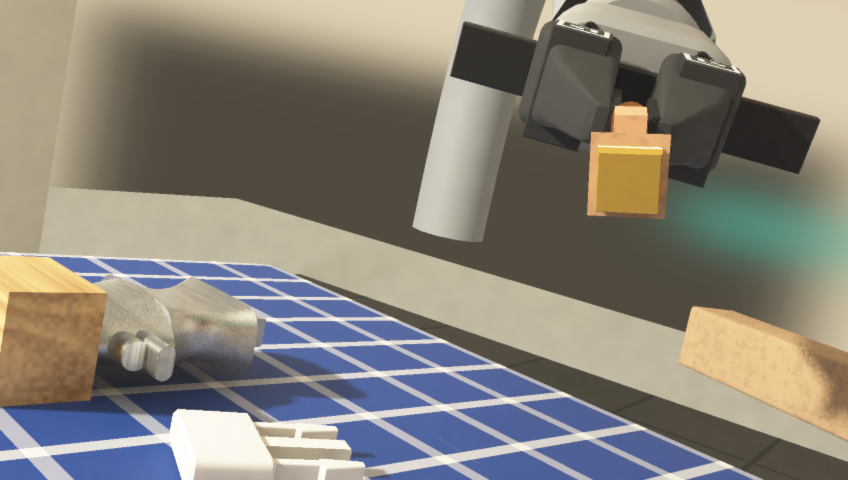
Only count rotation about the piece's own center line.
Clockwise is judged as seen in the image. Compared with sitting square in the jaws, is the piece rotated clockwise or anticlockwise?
anticlockwise
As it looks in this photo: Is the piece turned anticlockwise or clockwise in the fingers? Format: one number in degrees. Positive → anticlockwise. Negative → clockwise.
14
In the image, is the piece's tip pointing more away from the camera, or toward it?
toward
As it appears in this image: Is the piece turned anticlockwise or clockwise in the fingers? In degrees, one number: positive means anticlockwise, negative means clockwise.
14
